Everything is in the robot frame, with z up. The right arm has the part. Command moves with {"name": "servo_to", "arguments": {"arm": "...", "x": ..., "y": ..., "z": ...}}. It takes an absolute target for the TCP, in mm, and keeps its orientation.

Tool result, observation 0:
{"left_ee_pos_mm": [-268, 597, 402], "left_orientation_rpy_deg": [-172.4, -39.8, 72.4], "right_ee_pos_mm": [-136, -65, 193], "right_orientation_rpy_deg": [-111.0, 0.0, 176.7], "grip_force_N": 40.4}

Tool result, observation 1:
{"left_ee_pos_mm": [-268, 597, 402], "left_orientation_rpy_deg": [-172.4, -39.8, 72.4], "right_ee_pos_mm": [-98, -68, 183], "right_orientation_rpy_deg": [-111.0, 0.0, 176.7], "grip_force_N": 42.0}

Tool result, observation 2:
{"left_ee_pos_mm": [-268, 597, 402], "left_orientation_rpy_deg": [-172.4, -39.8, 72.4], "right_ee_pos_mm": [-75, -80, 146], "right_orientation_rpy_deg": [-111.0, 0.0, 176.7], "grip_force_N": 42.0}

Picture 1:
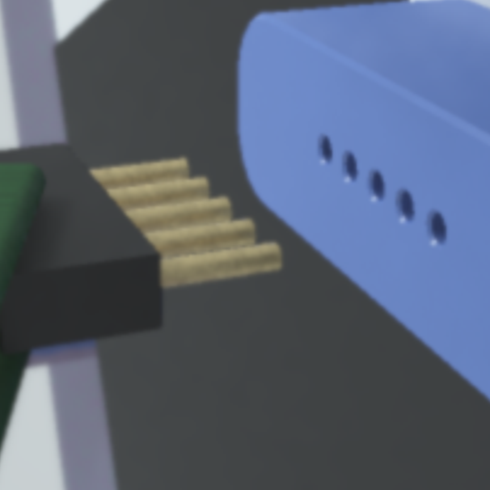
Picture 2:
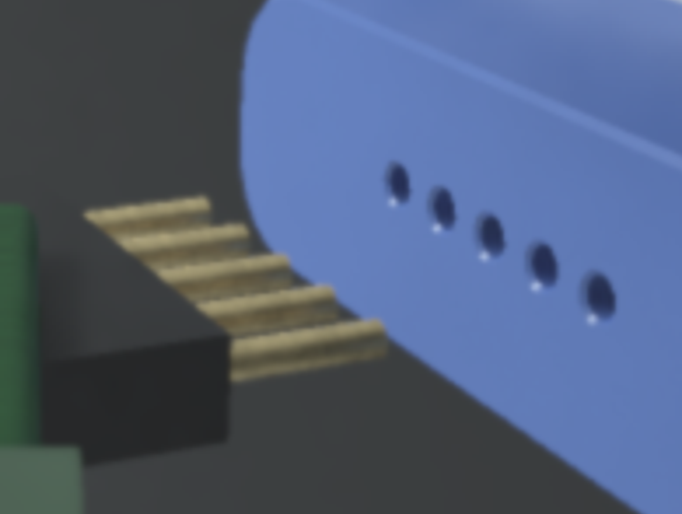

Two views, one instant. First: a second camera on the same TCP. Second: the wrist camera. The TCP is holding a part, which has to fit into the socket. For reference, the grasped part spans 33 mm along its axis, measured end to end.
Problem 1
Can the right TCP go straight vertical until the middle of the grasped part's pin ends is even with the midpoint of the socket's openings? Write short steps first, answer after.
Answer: Now at [-75, -80, 146]
Move by [0, 0, -21]
x: -75 + 0 = -75
y: -80 + 0 = -80
z: 146 - 21 = 125
Final answer: {"name": "servo_to", "arguments": {"arm": "right", "x": -75, "y": -80, "z": 125}}

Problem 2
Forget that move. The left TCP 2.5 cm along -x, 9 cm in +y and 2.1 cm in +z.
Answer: {"name": "servo_to", "arguments": {"arm": "left", "x": -293, "y": 687, "z": 423}}
